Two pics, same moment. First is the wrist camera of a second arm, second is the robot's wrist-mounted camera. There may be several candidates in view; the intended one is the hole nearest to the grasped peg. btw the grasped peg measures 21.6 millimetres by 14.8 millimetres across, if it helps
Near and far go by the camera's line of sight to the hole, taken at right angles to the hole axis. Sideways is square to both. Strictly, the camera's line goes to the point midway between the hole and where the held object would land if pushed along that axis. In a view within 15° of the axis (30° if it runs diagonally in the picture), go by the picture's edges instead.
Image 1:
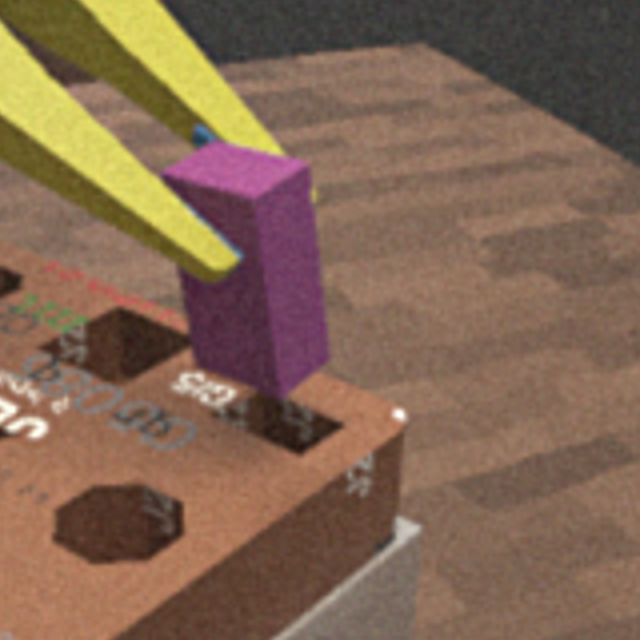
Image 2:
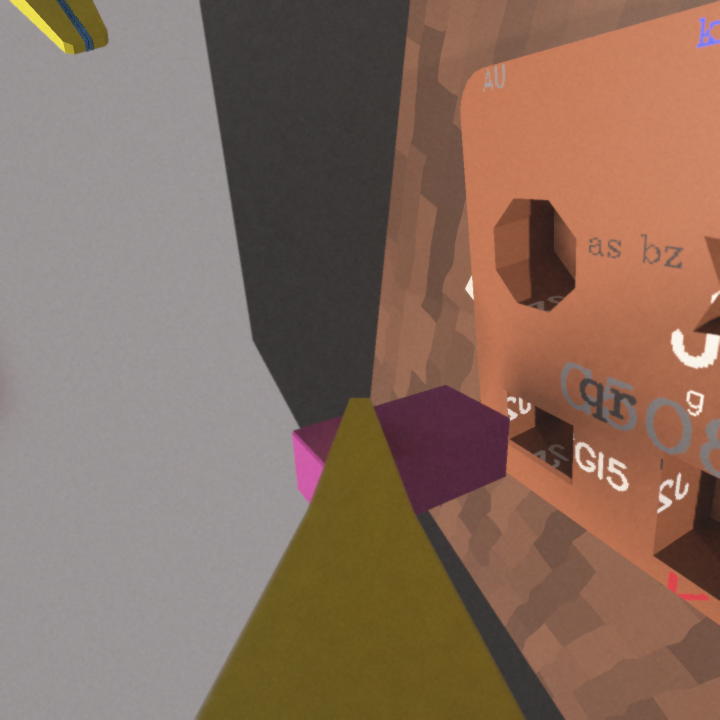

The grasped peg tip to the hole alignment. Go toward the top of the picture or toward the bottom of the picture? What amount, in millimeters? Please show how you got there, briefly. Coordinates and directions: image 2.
Tip at [475, 427], hole at [535, 434]
Gap along the axis ≈ 16.5 mm
Pushed straight in, it lands at [528, 403]
Its miss has a component of 30.8 px toward the top of the picture
Scale that way ≈ 4.12 px/mm
Offset = 30.8 / 4.12 = 7.5 mm
Answer: 7.5 mm down

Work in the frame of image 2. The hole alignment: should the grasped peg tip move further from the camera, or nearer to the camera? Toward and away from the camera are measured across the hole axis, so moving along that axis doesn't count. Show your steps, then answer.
Image 2: tip at [475, 427], hole at [535, 434]
Image 1: tip at [262, 365], hole at [281, 417]
Let g be the gap along the axis, d the offset away from image 2's camera, and s the offset downward in image 2
s ≈ -7.5 mm
In image 2 it looks 11.1 mm out along the axis: 0.82 g + 0.57 d + 0.02 s = 11.1
In image 1 it looks -3.7 mm across the axis (right is positive): 1.0 d - 0.04 s = -3.7
Solving: g = 16.5 mm, d = -4.0 mm
Answer: Further

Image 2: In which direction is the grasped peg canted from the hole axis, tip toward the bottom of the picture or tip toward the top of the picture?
Down

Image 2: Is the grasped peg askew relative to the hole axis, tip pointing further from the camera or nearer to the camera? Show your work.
If it were straight, the grasped peg would be seen about 60° from end-on
It's seen about 53° from end-on
Its back end leans 60 - 53 = 7° nearer to the camera, so its tip points further from the camera
Answer: Further

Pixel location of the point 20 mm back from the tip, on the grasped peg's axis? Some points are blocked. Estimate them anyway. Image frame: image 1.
[249, 275]

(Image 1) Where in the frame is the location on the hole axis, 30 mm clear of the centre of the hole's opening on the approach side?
[283, 284]

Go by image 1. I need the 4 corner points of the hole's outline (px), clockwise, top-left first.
[214, 413], [263, 384], [347, 420], [300, 453]

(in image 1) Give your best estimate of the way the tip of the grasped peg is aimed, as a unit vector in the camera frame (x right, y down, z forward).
[0.04, 0.77, 0.64]

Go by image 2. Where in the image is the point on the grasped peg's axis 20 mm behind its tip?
[406, 452]

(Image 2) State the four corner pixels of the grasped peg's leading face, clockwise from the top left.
[448, 386], [509, 418], [505, 473], [447, 435]

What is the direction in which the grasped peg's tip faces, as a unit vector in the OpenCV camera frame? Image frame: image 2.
[0.87, -0.21, 0.45]

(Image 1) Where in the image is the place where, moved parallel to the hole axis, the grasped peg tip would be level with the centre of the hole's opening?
[262, 437]

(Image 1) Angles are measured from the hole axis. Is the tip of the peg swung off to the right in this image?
Yes.

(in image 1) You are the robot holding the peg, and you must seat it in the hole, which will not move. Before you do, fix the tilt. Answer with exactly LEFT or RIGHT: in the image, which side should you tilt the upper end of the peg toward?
RIGHT
